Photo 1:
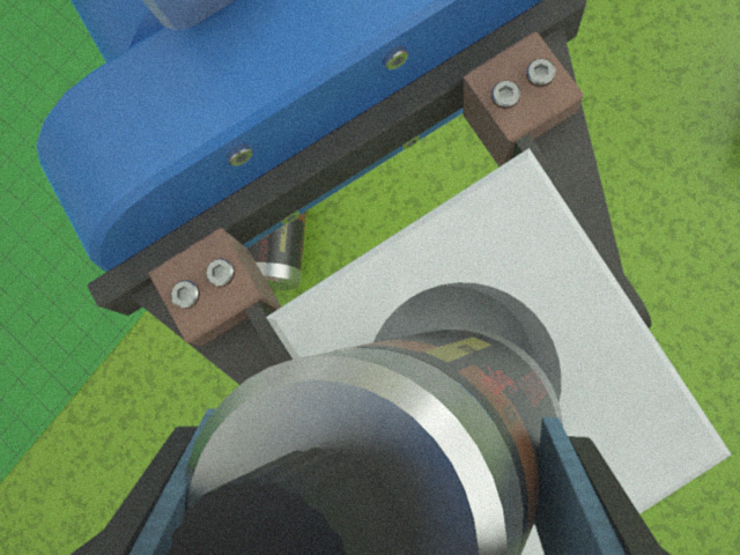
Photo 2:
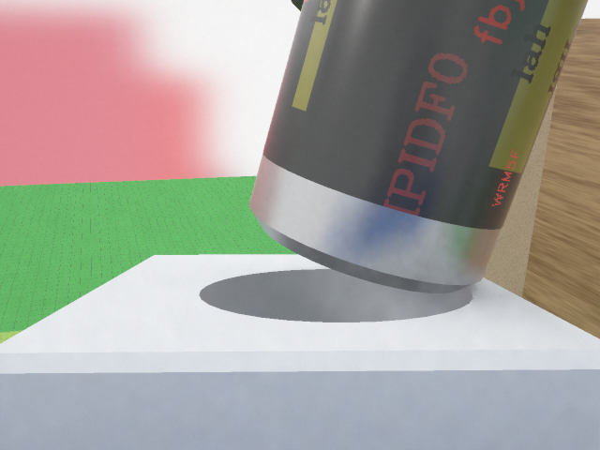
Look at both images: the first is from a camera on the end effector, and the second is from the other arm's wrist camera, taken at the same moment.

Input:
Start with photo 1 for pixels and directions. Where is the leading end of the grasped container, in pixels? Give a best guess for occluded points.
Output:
[464, 424]

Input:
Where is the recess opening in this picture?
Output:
[463, 380]

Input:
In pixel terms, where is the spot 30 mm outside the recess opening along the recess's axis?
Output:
[487, 402]

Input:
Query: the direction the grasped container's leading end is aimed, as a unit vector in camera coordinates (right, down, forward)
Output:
[0.33, 0.02, 0.94]

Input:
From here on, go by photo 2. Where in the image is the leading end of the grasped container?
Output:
[360, 248]

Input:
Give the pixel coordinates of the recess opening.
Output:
[334, 289]

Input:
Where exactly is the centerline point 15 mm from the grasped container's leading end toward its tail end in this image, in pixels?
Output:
[395, 140]

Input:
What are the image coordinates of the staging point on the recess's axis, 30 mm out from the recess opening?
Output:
[334, 45]

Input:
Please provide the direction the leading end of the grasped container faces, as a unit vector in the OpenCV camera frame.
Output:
[-0.27, 0.93, 0.23]

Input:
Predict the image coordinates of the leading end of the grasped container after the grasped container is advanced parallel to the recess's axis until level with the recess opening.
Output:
[360, 281]

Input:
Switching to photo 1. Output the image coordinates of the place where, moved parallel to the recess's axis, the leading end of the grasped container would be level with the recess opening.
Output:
[461, 419]

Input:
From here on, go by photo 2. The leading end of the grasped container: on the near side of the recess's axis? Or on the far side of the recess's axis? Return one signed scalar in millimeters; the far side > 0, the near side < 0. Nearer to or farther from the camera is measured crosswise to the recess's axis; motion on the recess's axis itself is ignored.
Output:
5.9

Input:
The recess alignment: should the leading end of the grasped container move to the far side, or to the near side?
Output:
Near side

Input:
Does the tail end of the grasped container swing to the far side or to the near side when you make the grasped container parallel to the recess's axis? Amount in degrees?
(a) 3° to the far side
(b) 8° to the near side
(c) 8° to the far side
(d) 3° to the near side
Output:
c

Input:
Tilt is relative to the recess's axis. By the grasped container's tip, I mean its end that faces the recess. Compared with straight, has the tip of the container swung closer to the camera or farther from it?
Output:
farther

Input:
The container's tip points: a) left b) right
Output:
a

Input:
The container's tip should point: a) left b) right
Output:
b

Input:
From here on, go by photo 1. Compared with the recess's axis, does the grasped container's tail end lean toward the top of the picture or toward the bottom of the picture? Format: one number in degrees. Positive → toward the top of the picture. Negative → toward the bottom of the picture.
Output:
-1
